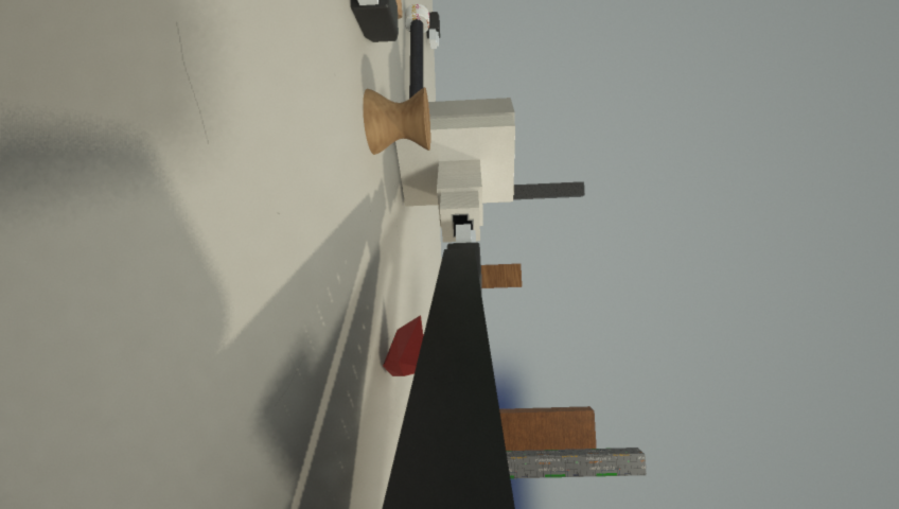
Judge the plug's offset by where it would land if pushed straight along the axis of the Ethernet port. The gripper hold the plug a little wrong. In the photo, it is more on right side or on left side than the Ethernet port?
Right side

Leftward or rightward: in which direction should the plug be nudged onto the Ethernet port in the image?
Leftward

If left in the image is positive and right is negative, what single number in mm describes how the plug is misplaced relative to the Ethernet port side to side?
-1.5 mm
